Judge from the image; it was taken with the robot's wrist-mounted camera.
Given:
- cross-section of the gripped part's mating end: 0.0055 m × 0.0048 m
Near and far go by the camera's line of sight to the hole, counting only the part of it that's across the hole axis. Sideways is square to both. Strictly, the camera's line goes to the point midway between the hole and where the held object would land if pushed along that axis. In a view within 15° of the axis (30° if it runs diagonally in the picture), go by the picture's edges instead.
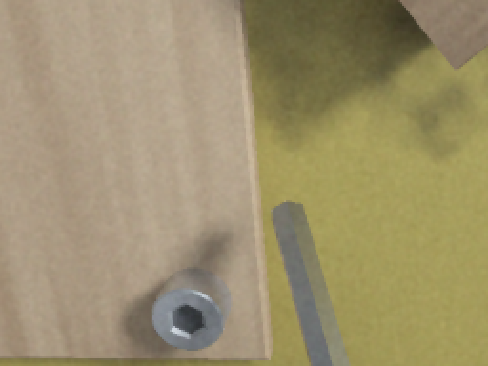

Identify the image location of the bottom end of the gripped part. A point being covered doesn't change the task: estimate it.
[286, 210]

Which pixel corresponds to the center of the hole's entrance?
[187, 321]

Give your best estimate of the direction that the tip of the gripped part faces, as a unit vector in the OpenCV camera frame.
[-0.27, -0.81, 0.52]

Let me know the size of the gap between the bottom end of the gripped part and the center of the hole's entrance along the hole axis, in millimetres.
4

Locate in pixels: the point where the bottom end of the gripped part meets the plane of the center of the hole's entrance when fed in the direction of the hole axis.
[290, 198]

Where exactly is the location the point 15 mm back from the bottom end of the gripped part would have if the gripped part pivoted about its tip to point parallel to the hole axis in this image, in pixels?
[273, 257]

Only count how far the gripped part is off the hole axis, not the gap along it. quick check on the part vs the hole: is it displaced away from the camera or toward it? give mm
toward the camera, 28 mm

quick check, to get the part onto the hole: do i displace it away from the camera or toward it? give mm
away from the camera, 28 mm

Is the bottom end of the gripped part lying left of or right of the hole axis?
Right

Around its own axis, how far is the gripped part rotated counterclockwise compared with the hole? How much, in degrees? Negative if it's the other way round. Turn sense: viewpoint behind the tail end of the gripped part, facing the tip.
0

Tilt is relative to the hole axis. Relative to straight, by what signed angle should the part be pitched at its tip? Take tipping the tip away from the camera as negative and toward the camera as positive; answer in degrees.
-22°

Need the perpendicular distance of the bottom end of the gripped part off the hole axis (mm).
30
